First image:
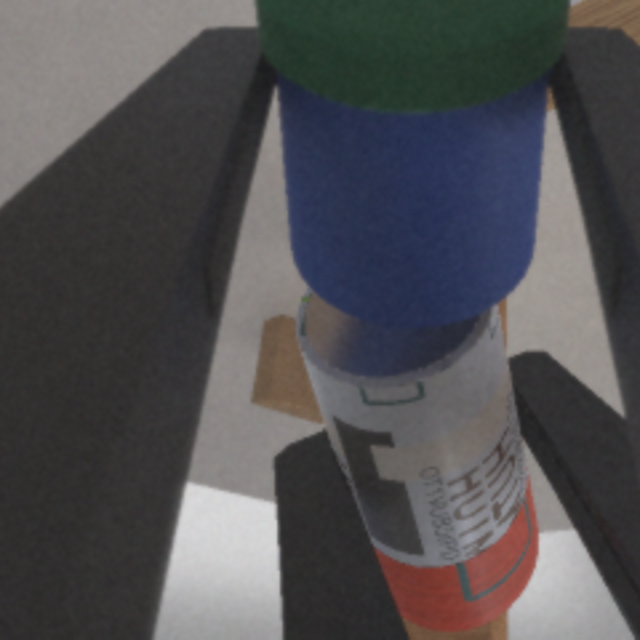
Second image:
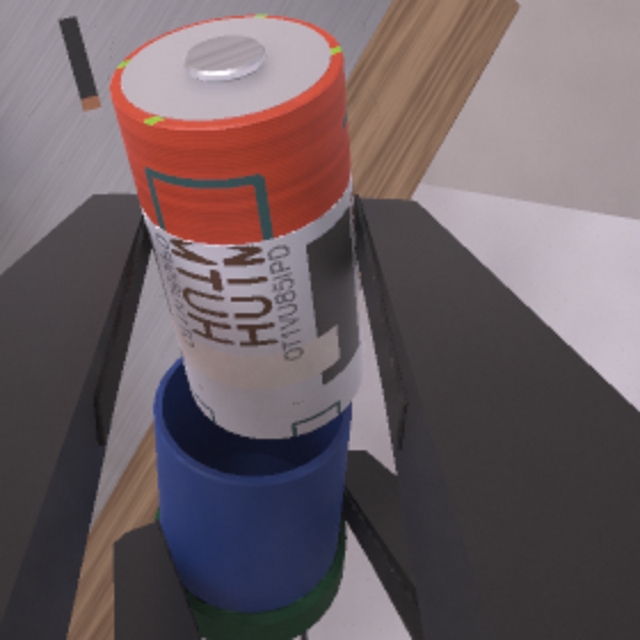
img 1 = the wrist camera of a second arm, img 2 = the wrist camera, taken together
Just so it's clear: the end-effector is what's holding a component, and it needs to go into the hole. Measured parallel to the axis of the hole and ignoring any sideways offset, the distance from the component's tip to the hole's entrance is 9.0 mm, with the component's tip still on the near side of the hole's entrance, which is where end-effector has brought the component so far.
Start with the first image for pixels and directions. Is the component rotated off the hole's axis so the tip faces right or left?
left
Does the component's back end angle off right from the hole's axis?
yes
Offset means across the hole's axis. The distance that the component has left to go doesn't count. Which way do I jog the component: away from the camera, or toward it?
away
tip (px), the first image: [394, 301]
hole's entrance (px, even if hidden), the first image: [412, 233]
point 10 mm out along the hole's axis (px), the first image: [412, 290]
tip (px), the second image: [276, 363]
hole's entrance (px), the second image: [253, 399]
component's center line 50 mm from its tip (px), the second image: [225, 63]
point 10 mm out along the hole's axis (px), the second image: [254, 351]
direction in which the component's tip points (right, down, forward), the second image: [0.12, 0.82, 0.56]
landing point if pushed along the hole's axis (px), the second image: [274, 407]
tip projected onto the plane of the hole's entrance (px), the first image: [393, 249]
